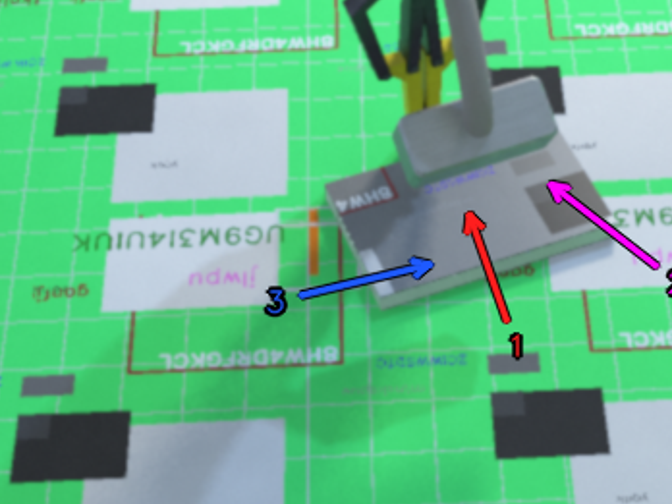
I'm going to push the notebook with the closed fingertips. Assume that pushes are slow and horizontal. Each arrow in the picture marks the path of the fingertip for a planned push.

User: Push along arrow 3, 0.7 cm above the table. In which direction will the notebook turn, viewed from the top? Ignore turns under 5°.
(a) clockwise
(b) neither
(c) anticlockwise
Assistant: c

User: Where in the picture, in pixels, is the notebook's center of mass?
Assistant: (469, 209)

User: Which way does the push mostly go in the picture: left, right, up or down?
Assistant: right

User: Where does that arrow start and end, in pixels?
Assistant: From (301, 295) to (429, 264)
